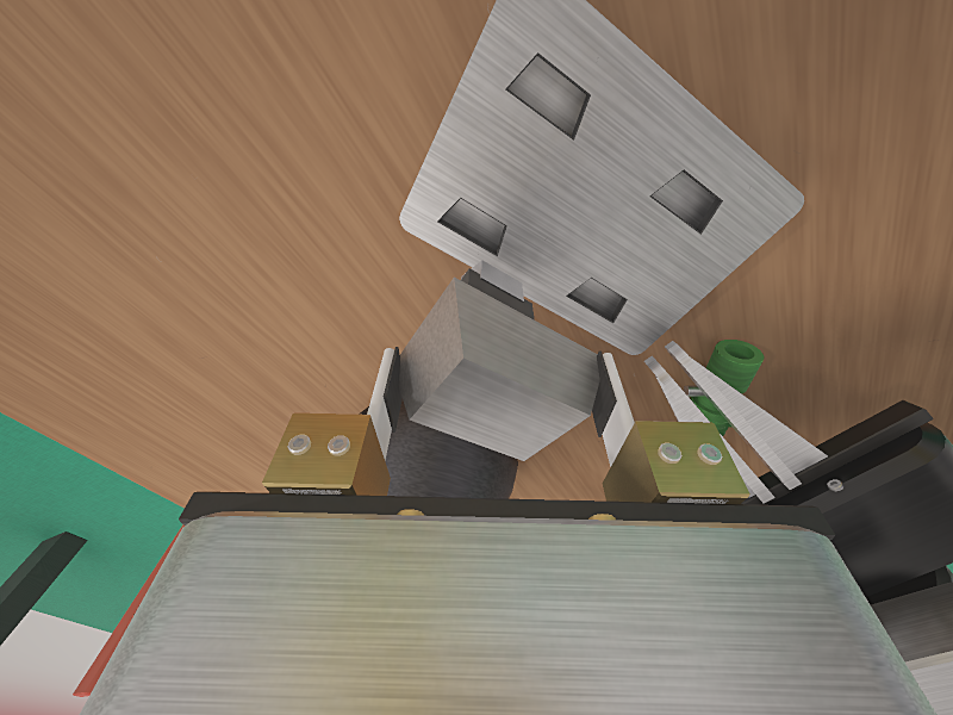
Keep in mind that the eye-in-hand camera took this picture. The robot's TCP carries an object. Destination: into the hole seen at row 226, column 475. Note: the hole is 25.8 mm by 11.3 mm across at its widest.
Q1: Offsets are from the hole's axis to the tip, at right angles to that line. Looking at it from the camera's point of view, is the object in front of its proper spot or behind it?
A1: behind
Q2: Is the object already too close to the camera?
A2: No
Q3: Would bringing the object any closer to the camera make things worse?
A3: No
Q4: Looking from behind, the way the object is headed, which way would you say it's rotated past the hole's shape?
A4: Clockwise.
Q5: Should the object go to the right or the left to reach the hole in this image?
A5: The left
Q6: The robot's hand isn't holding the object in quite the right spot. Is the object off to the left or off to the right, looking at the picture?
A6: It's off to the right.
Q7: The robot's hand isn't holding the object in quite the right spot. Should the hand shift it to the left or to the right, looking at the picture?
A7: It should shift it to the left.
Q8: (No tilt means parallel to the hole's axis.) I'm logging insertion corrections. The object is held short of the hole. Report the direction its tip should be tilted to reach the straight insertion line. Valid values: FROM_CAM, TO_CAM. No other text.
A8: FROM_CAM
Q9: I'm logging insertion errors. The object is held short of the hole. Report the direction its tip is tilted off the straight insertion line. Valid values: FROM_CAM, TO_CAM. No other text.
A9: TO_CAM
